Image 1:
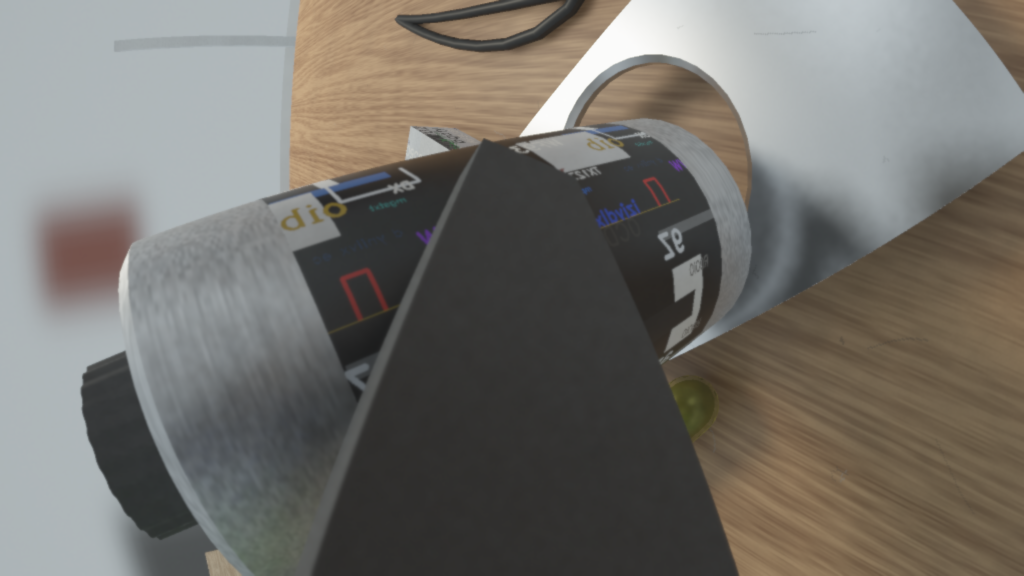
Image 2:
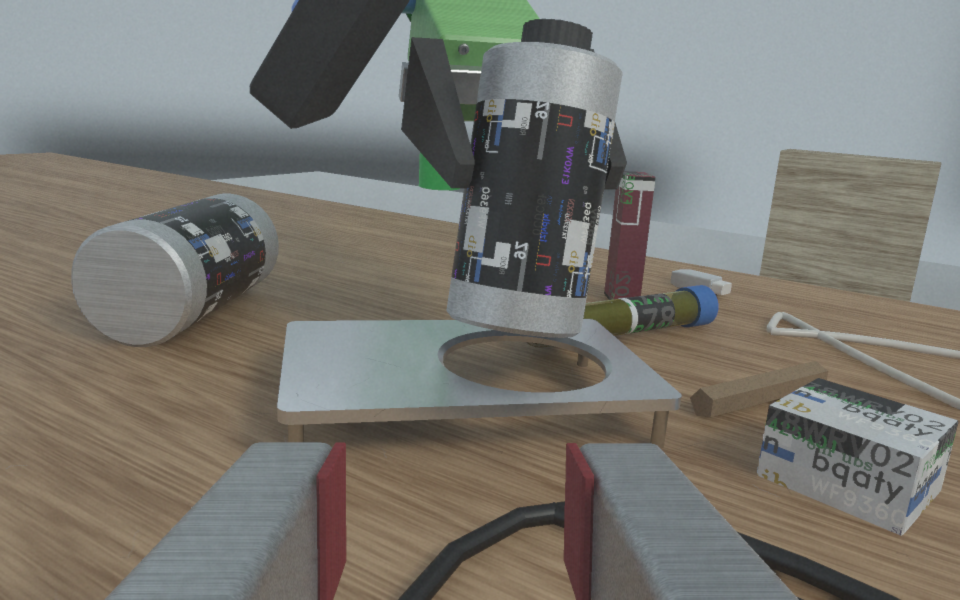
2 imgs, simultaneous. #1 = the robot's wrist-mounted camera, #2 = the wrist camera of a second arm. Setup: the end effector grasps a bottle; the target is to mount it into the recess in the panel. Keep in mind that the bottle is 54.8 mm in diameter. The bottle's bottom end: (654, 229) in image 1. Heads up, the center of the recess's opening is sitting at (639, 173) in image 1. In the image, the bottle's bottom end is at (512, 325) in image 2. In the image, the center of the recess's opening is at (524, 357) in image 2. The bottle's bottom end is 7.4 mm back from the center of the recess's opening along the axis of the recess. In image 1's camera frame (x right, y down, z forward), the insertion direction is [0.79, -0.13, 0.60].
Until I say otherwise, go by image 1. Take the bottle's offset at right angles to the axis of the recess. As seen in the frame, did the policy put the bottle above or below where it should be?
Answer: Below
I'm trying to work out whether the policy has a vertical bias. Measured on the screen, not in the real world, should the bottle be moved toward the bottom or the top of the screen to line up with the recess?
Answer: Top
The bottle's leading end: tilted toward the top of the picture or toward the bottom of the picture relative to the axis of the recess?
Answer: Up
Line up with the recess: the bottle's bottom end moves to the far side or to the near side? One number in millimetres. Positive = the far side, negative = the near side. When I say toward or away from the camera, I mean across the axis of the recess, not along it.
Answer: 10.3
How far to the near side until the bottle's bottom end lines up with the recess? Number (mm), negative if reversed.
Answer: -10.3
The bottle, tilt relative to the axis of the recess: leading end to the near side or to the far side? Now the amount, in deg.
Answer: Near side, 1°
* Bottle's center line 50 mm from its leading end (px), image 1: (491, 298)
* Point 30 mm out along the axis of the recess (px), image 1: (558, 169)
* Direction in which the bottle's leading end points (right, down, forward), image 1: [0.78, -0.33, 0.53]
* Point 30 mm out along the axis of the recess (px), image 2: (530, 282)
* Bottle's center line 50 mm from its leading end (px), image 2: (531, 201)
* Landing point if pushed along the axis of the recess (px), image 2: (511, 342)
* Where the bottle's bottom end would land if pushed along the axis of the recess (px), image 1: (670, 228)
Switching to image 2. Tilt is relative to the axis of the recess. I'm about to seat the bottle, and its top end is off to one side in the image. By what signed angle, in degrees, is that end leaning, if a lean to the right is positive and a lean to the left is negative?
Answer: 4°
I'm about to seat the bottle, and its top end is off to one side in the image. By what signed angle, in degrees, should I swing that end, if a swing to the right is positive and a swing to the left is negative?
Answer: -4°
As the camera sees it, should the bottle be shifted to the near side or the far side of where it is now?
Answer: the near side
